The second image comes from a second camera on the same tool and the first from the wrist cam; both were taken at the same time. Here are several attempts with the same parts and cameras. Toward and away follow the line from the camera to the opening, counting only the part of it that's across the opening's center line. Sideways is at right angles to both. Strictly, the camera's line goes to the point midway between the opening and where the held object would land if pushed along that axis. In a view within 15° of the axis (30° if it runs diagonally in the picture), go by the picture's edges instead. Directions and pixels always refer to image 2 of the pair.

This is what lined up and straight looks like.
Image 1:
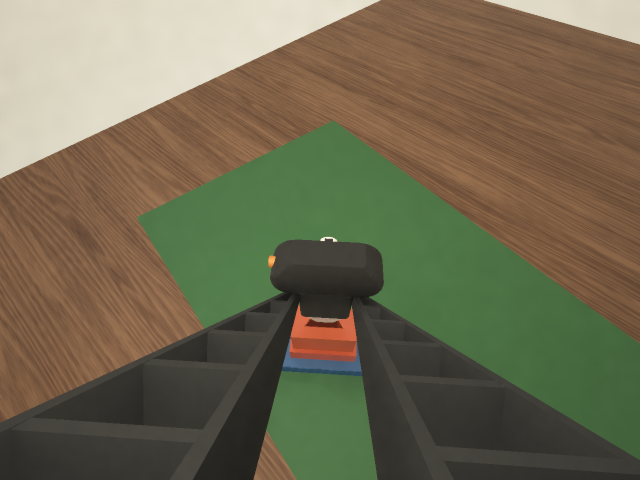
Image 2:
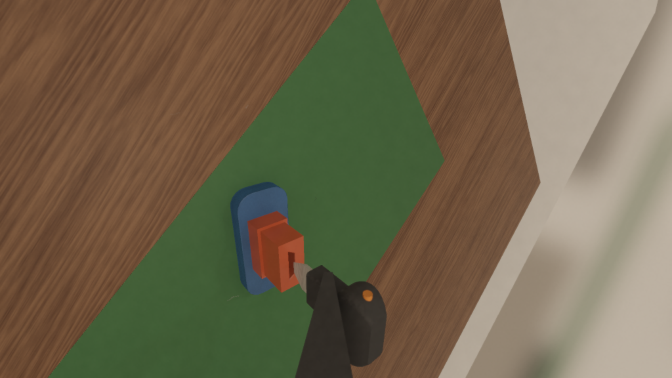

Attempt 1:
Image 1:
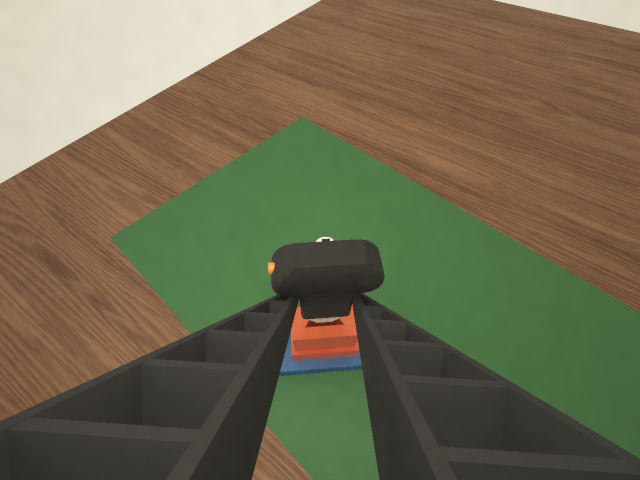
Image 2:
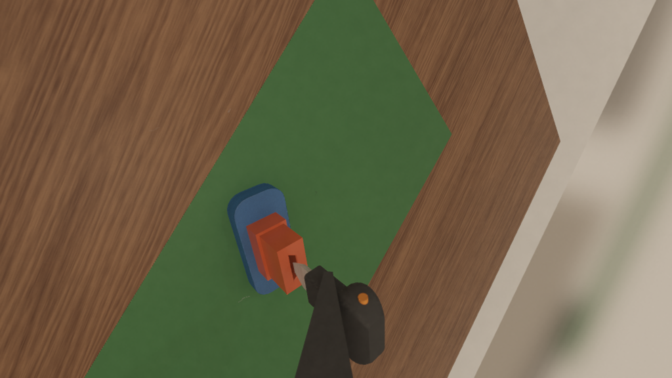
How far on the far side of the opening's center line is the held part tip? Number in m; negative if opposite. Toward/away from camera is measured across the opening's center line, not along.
0.0000
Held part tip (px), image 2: x=294, y=266
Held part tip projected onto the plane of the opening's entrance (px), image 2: x=294, y=266

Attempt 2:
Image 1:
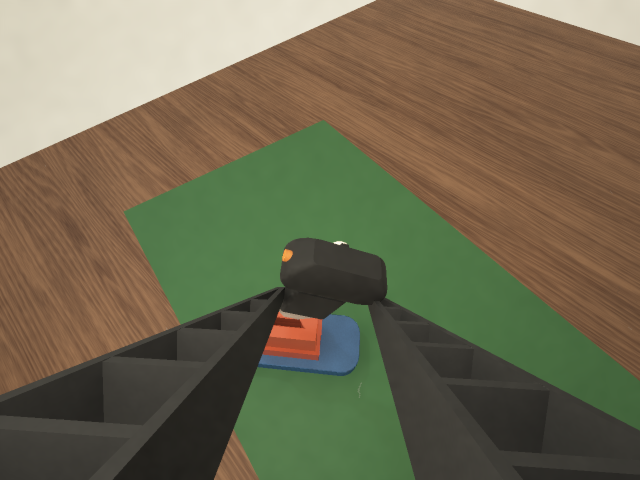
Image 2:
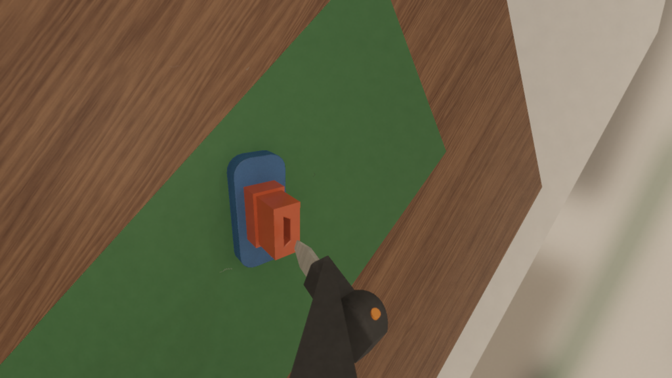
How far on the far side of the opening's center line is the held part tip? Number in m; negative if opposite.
0.0024
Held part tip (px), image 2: x=296, y=243
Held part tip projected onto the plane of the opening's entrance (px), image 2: x=287, y=236

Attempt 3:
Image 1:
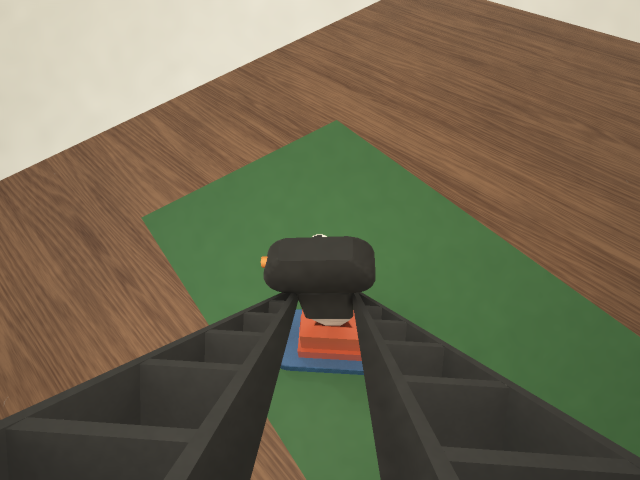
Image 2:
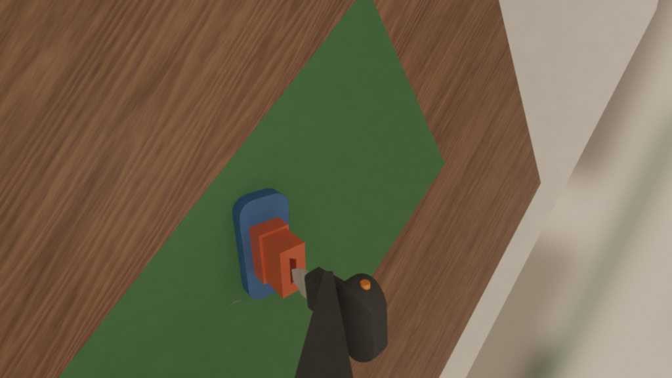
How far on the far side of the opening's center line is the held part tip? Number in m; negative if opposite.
-0.0012
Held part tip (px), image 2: x=293, y=274
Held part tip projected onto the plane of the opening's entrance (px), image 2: x=290, y=272

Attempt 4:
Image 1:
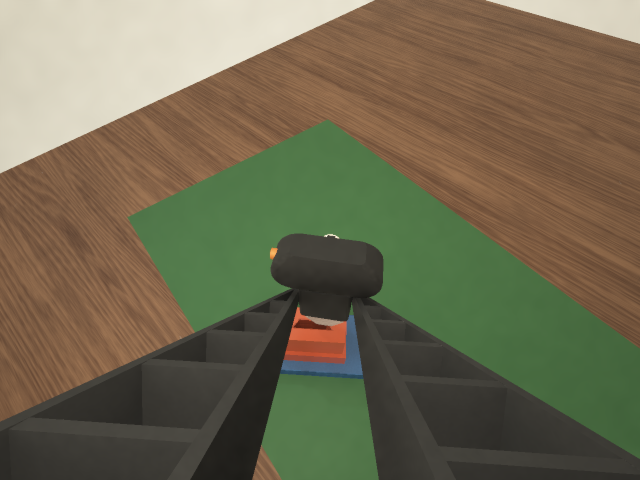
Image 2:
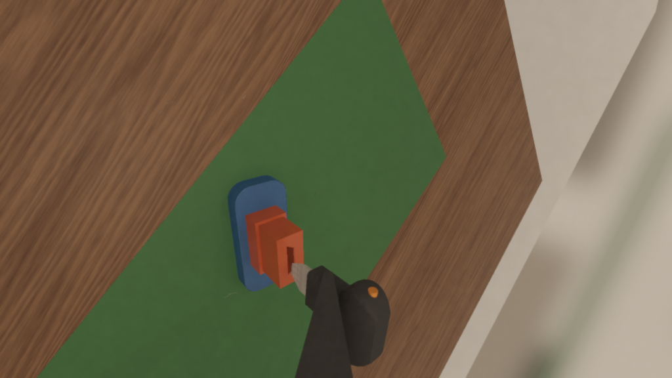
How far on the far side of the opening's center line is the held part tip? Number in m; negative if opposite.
0.0052
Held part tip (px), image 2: x=292, y=268
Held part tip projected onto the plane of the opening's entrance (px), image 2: x=292, y=267

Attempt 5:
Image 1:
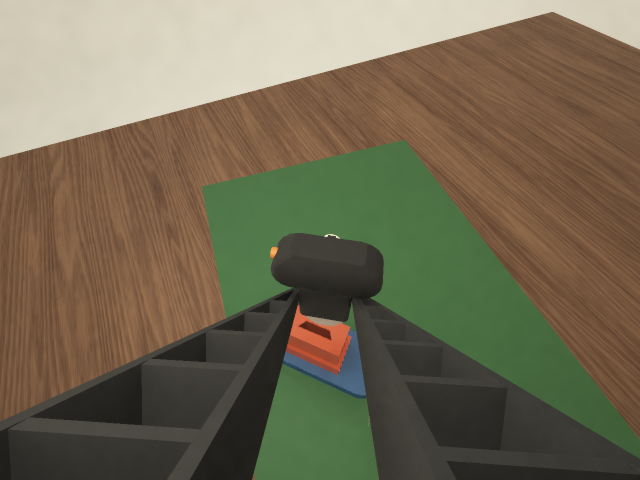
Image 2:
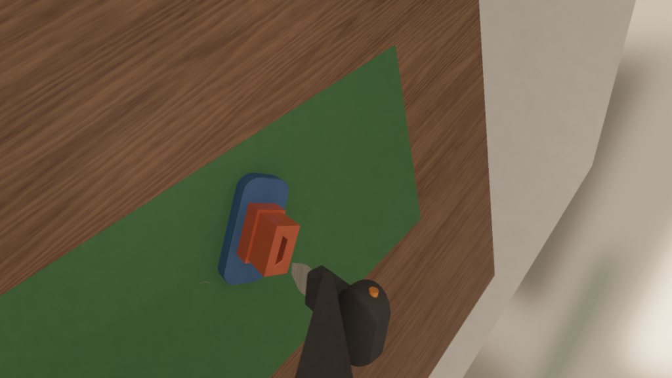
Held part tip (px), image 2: x=292, y=267
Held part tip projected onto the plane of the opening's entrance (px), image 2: x=280, y=257
